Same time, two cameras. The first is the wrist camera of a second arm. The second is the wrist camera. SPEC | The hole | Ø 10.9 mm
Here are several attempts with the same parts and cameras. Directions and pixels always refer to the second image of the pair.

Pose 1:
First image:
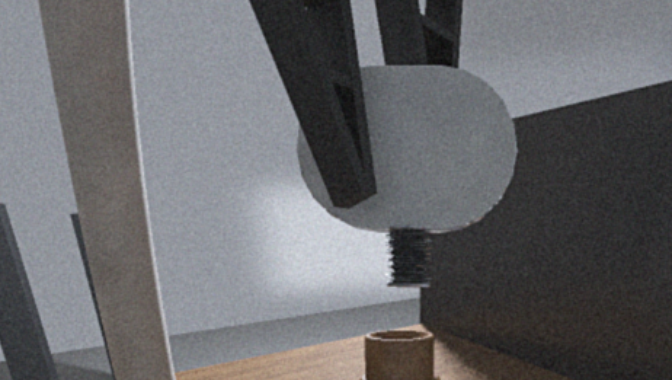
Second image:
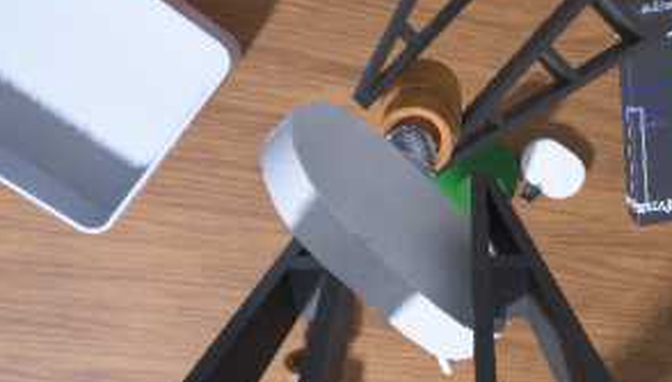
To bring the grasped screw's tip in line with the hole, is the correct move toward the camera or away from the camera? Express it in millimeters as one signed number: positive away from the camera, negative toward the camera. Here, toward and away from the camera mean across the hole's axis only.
3
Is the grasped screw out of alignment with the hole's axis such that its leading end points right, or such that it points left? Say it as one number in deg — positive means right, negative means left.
0
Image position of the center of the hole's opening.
(414, 142)
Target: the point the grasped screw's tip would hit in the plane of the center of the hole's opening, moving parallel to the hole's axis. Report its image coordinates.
(413, 128)

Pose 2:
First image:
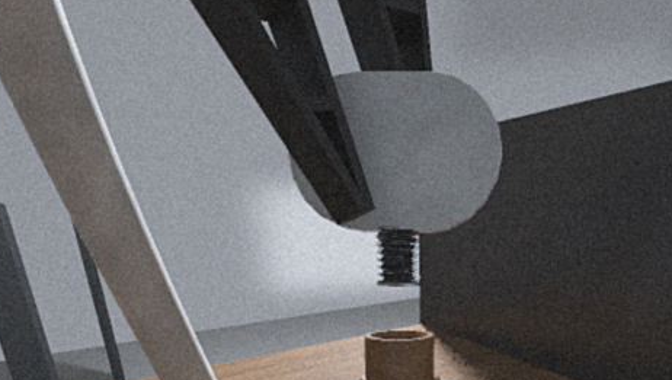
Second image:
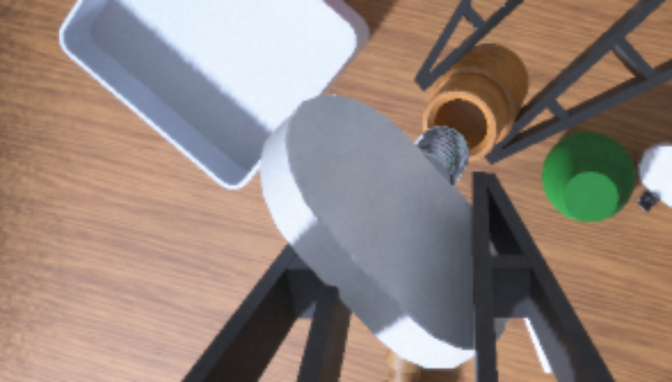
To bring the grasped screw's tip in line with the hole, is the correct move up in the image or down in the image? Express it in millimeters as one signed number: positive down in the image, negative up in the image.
0
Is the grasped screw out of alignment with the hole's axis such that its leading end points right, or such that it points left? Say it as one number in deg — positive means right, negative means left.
0
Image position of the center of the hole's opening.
(459, 126)
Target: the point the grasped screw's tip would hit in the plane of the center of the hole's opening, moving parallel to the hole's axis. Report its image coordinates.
(459, 128)

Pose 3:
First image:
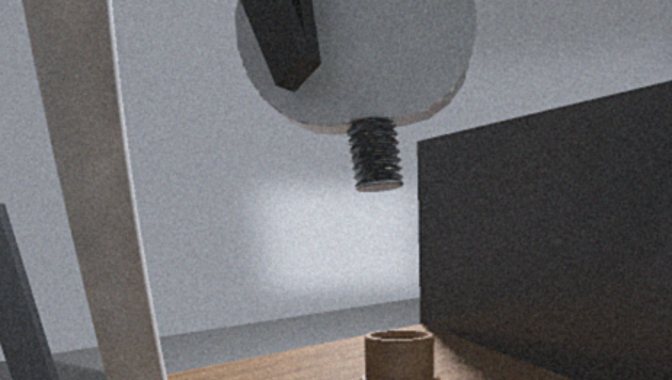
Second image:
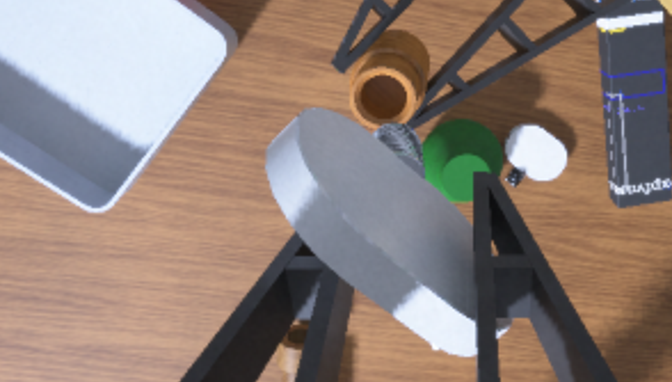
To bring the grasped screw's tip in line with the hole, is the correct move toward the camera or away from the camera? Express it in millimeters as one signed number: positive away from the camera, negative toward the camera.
3
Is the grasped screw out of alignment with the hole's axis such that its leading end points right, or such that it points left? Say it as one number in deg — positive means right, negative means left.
-8
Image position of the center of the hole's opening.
(383, 98)
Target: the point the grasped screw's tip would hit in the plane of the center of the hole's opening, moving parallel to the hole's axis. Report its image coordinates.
(407, 93)
